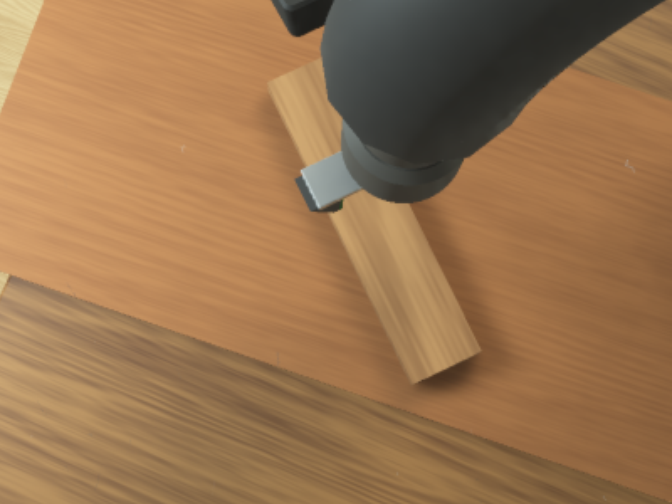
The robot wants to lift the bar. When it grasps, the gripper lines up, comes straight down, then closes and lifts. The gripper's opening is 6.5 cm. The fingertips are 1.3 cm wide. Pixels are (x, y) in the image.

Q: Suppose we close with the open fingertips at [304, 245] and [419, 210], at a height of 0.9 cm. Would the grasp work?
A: Yes
